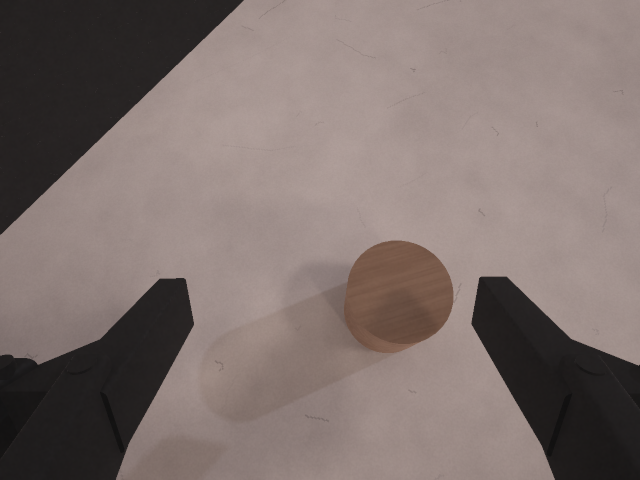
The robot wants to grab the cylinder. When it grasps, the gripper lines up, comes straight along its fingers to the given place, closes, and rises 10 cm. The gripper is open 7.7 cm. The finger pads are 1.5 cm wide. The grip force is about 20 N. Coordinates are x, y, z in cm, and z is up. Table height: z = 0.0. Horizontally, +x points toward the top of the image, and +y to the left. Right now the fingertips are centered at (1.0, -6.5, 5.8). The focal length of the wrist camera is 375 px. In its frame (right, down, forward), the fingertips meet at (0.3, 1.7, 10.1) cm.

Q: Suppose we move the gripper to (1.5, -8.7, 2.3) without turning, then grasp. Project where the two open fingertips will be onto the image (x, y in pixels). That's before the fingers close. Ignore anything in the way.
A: (286, 307) and (502, 307)

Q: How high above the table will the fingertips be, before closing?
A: 2.3 cm

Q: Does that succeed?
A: Yes
